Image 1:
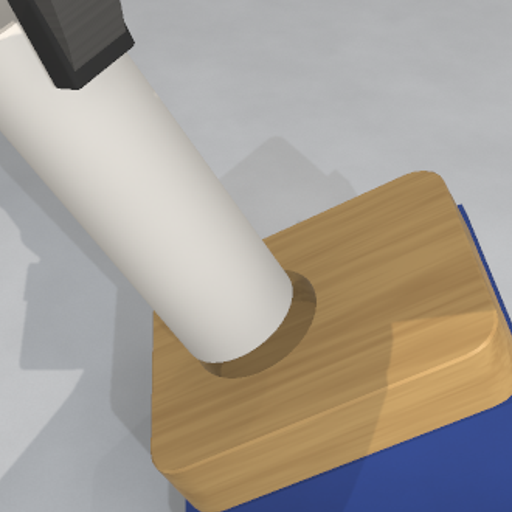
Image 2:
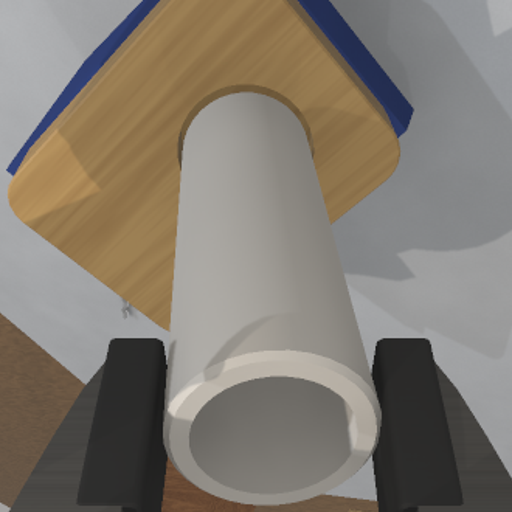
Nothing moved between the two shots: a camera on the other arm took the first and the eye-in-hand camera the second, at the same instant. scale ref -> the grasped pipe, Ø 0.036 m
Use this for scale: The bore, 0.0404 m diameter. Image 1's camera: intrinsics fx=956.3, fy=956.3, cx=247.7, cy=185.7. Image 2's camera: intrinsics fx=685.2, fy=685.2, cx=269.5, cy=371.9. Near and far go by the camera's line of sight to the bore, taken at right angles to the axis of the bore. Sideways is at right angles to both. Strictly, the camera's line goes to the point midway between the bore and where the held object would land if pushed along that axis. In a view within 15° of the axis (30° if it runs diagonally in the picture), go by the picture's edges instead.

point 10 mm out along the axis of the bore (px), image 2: (246, 168)
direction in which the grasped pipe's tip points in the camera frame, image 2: [-0.07, -0.65, 0.75]
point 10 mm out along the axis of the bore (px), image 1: (239, 300)

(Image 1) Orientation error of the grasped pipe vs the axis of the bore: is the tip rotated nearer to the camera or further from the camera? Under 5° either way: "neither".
neither

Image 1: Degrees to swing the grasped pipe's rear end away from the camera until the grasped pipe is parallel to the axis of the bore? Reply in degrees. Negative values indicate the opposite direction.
-2
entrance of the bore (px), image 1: (254, 321)
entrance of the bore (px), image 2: (246, 154)
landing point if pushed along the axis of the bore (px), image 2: (246, 146)
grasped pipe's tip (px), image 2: (246, 156)
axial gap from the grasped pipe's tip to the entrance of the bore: 8 mm
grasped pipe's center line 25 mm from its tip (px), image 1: (193, 255)
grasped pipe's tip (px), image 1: (237, 312)

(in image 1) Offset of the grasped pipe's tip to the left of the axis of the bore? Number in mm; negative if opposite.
+2
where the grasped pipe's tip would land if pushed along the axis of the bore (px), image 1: (250, 328)
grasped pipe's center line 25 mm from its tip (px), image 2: (250, 197)

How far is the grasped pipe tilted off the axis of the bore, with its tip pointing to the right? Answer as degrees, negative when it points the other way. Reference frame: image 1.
+1

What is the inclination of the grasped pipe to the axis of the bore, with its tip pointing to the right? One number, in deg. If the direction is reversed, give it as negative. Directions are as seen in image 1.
+1

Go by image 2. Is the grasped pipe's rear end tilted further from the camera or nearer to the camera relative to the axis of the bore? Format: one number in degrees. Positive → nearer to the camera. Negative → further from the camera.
0

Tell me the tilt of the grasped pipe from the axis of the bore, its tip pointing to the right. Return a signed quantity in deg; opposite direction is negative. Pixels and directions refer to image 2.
-2
